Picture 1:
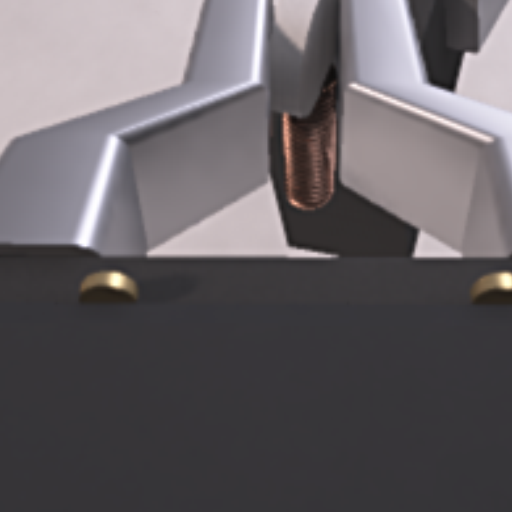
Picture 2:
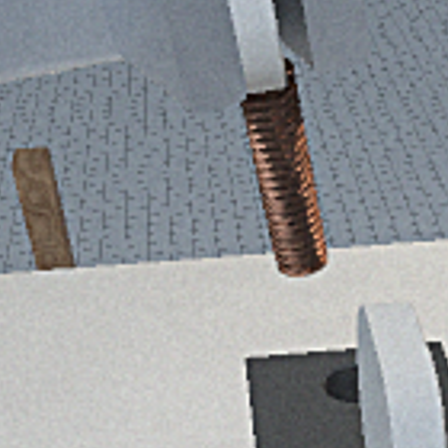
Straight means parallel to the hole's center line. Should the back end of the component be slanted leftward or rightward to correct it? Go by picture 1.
It should be slanted leftward.
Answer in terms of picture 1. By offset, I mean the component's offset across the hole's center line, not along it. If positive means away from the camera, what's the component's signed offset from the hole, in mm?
-27 mm
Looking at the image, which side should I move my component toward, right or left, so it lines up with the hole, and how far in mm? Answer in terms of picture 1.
Right, 7 mm
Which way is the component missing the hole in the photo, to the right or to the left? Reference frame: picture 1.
It's missing it to the left.
